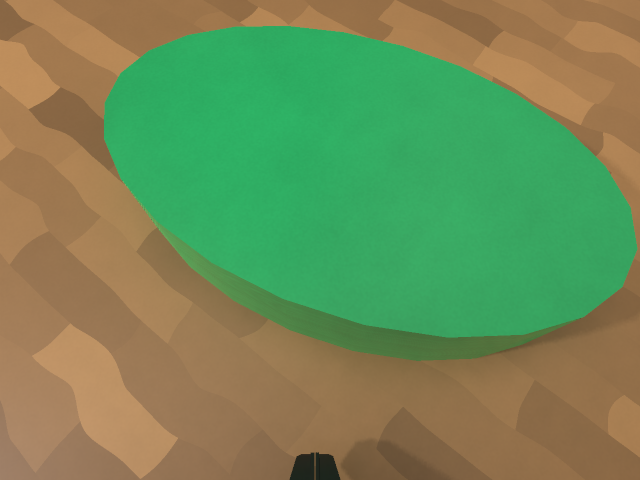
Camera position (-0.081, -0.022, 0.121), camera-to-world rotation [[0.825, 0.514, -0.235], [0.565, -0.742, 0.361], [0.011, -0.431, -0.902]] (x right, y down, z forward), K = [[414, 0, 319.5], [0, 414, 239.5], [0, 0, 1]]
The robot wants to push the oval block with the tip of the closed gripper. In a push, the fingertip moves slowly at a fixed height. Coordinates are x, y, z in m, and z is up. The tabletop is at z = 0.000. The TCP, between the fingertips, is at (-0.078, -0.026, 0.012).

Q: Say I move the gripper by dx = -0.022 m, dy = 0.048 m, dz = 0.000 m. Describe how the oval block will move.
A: It slides along with almost no turn.
